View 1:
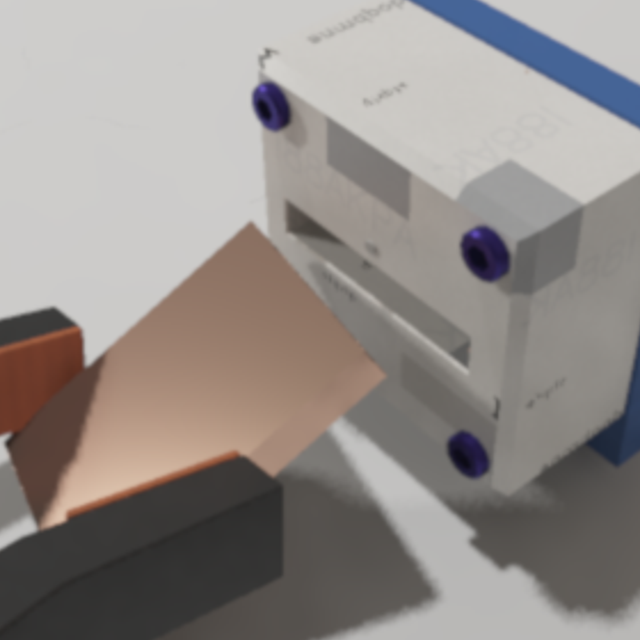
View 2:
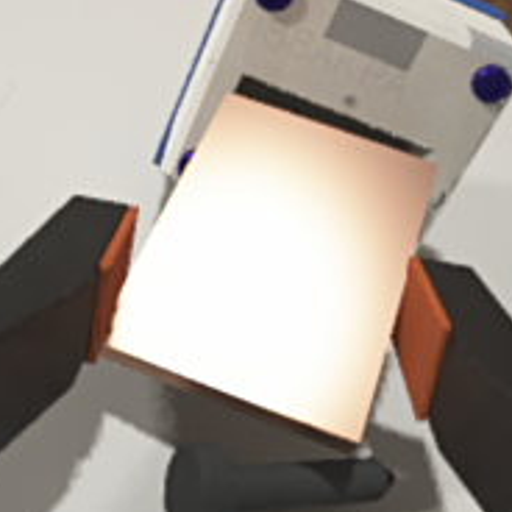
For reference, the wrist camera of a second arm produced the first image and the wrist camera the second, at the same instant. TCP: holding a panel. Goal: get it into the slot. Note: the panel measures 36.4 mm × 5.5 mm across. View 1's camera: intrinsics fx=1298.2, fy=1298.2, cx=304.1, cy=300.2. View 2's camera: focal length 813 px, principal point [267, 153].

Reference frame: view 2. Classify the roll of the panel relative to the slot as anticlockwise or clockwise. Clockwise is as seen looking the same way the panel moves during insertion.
Anticlockwise
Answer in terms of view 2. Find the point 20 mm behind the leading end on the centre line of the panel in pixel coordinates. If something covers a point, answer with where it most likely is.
[290, 232]
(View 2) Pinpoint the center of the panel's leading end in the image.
[328, 137]
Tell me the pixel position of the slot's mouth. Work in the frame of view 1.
[371, 281]
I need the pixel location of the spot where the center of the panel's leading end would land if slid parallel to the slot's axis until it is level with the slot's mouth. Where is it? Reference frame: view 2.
[326, 116]
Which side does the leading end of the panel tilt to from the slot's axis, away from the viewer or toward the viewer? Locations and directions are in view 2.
Toward
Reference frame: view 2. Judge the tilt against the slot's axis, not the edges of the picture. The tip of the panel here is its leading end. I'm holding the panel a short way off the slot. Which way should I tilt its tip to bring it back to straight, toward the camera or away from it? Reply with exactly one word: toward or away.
away
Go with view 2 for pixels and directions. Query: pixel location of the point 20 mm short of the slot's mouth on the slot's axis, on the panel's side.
[340, 183]
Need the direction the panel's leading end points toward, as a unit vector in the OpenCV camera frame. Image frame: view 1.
[0.75, -0.67, -0.02]
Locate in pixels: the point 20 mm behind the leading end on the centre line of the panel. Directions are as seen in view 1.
[201, 392]
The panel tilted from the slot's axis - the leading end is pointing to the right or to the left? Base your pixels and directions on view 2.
Right
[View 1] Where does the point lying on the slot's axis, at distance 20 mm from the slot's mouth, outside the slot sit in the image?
[253, 349]
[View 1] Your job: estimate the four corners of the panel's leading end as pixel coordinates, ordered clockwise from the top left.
[251, 219], [272, 242], [387, 375], [365, 350]
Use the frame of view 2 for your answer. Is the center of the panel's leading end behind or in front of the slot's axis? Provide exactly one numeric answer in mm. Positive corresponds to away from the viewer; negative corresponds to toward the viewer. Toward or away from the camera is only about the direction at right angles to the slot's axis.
-2
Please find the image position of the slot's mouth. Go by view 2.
[333, 128]
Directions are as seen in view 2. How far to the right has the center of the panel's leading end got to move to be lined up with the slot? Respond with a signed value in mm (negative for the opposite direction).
1
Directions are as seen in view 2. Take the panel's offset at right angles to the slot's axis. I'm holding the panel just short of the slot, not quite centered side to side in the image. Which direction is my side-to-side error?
Leftward.
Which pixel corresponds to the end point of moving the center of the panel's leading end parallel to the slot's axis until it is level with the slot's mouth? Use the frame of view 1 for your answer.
[361, 265]
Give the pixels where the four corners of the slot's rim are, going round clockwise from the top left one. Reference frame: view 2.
[243, 74], [434, 152], [418, 179], [229, 104]
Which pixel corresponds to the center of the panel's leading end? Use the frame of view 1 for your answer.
[314, 291]
